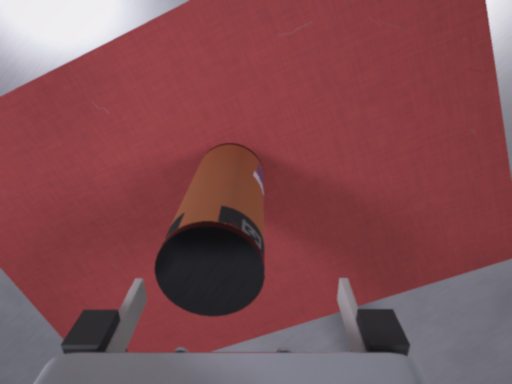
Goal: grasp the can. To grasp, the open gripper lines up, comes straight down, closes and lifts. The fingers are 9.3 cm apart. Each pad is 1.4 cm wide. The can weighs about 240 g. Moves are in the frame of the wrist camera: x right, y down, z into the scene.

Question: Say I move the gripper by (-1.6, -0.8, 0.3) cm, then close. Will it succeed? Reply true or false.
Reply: true

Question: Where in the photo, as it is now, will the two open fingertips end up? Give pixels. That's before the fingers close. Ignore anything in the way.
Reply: (114, 271) and (302, 270)

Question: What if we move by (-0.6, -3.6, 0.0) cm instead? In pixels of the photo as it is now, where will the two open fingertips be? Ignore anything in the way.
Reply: (133, 215) and (325, 214)
